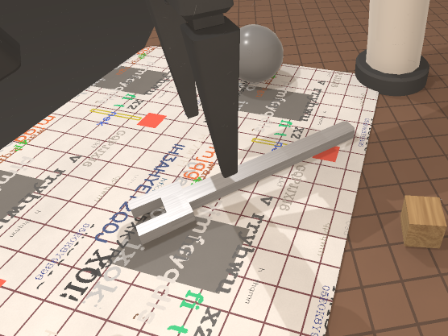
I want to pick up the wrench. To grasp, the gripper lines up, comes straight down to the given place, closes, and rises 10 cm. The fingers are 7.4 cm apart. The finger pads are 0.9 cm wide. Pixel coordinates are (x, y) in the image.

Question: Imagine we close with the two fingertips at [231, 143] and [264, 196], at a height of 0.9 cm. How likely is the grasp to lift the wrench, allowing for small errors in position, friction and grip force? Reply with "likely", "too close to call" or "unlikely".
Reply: too close to call
